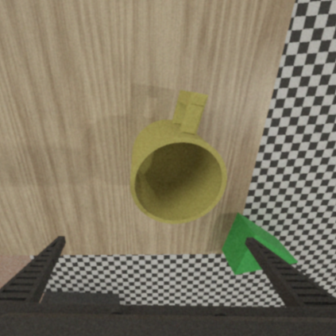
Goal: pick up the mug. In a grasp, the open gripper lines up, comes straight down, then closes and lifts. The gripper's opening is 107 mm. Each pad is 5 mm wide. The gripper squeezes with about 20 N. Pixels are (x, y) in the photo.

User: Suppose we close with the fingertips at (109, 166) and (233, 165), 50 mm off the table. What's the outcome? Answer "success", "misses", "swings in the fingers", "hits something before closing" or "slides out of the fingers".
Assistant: success
